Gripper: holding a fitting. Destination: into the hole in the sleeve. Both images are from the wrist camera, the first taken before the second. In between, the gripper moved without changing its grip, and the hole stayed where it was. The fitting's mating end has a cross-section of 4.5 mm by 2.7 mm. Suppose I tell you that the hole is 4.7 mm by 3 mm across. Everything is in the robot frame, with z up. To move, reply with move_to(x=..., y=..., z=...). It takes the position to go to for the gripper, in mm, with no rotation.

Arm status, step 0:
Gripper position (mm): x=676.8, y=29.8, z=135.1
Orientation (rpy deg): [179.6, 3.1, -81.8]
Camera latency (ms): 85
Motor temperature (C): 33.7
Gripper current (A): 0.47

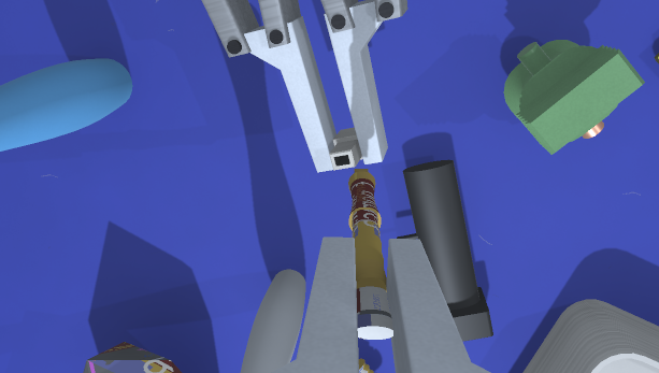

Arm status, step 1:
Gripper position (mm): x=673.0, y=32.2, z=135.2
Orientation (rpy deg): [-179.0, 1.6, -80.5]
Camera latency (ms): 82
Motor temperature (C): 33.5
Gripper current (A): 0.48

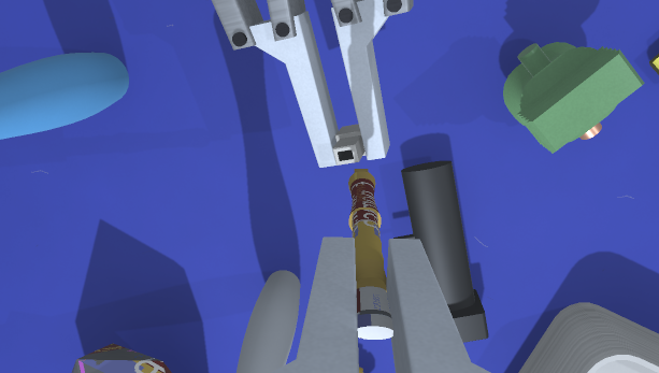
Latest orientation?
[-179.0, 1.6, -80.5]
